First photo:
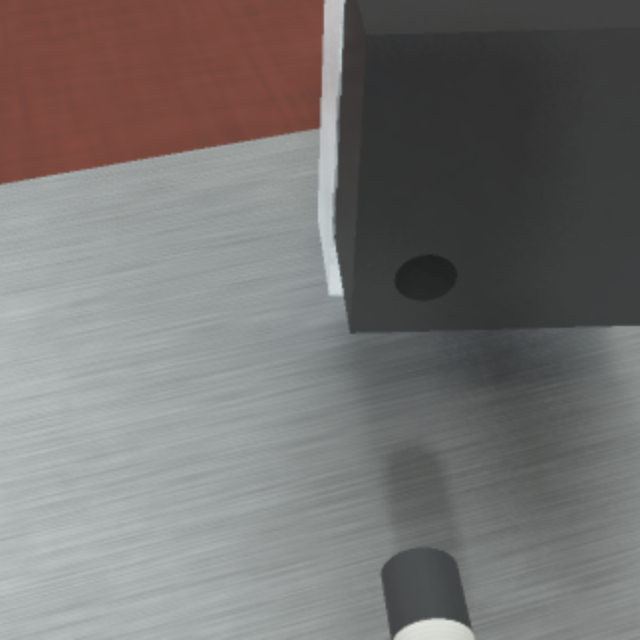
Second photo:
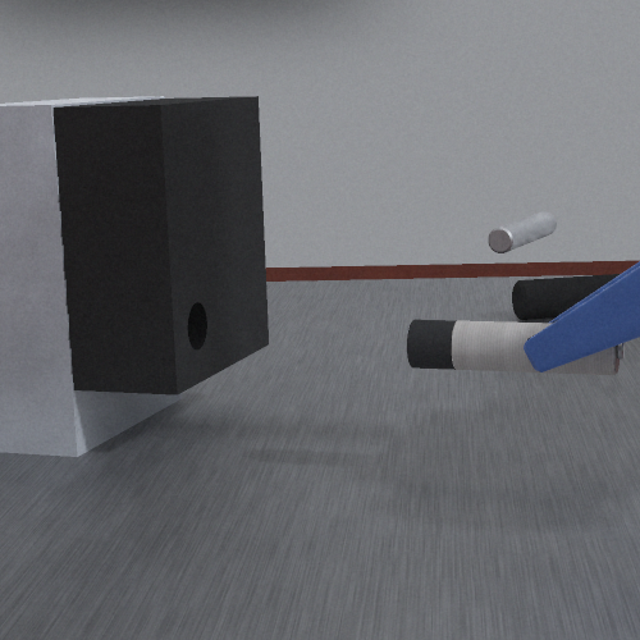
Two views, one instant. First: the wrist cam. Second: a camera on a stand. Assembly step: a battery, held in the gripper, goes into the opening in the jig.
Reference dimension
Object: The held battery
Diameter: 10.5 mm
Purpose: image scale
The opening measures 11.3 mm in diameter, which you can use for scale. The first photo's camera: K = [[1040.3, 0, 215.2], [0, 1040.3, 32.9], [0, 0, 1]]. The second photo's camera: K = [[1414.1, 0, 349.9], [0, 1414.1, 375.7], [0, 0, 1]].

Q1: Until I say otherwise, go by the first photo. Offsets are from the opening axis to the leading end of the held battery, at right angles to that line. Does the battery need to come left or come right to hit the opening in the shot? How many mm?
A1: Right, 11.0 mm
